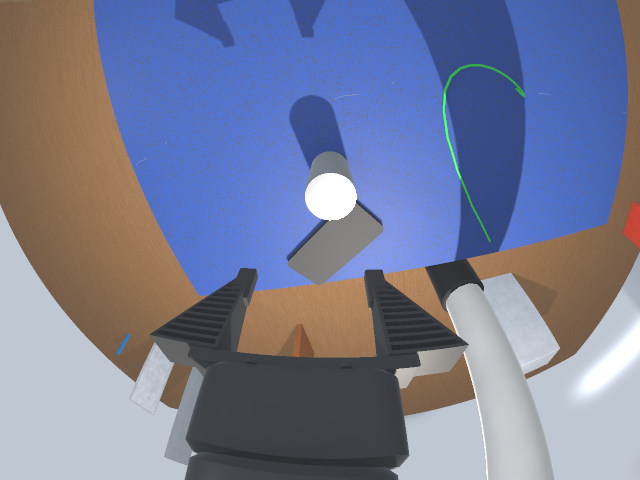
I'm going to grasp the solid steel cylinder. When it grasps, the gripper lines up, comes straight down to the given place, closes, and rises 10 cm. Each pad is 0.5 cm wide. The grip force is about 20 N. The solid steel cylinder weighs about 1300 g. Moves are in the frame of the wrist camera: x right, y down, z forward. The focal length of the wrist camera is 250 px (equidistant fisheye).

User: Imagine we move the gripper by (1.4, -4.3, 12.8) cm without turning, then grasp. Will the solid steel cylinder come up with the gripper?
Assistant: No

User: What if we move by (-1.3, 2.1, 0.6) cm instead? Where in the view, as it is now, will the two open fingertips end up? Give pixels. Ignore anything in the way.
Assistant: (242, 304) and (341, 307)

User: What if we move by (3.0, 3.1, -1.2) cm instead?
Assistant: (307, 332) and (416, 329)
